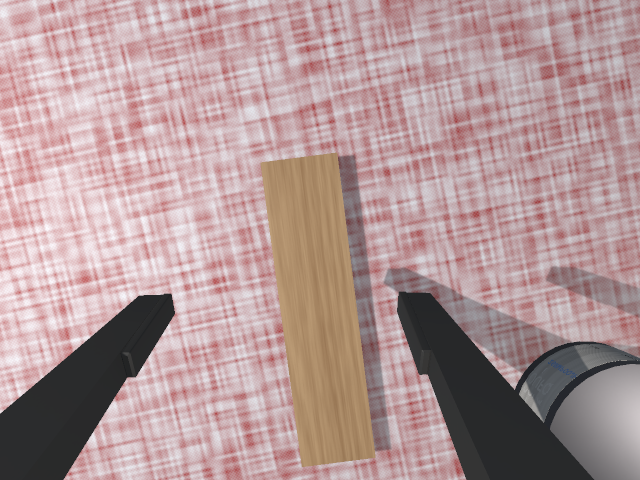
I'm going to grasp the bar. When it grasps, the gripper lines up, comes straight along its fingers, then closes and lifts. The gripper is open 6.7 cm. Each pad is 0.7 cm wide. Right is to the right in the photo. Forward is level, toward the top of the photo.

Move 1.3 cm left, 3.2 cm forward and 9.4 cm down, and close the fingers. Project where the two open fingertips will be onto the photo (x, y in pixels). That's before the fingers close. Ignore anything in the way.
(215, 207) and (337, 207)

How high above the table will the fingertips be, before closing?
0.8 cm

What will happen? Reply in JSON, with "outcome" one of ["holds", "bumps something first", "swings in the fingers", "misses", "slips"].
{"outcome": "bumps something first"}

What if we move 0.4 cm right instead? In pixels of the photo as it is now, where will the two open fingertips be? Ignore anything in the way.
(186, 303) and (410, 301)

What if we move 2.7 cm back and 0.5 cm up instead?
(168, 400) and (400, 398)

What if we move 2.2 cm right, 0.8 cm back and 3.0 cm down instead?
(263, 307) and (438, 306)
